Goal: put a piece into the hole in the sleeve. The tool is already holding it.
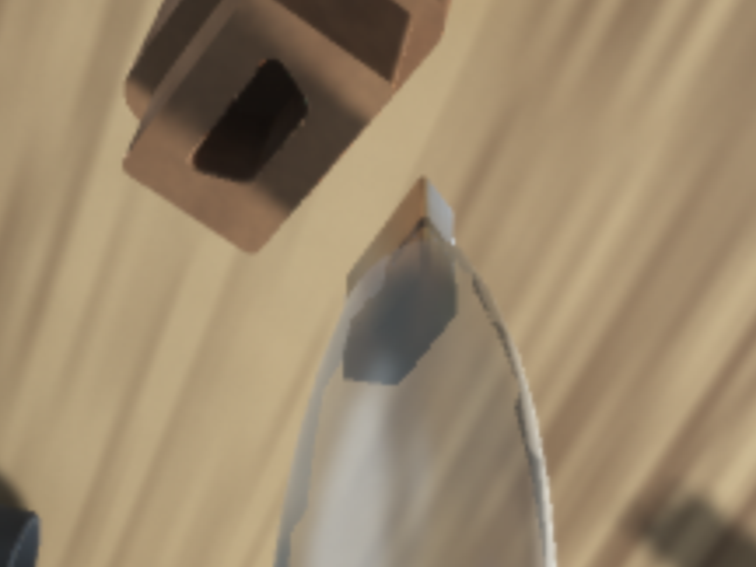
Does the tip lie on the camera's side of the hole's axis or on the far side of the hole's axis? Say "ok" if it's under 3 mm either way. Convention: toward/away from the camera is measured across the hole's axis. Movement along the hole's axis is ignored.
Far side

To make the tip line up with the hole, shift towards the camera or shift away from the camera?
Towards

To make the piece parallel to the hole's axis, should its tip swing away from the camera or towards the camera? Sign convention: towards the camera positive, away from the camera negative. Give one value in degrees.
4

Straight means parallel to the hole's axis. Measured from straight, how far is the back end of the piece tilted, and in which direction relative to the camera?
4°, toward the camera

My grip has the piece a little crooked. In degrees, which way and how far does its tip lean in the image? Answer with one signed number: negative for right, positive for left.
7°

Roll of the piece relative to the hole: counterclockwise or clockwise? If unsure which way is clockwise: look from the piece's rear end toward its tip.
Counterclockwise

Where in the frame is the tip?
[404, 237]

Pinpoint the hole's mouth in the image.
[253, 129]

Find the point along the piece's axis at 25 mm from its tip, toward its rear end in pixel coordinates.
[405, 496]

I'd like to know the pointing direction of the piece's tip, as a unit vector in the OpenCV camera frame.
[0.00, -0.65, 0.76]

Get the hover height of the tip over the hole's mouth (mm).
0.6 mm

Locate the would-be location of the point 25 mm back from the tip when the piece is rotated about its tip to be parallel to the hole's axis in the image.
[338, 505]

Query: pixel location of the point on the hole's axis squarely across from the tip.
[251, 134]

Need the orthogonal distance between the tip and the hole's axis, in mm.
11.4 mm

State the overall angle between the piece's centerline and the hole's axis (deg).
8°
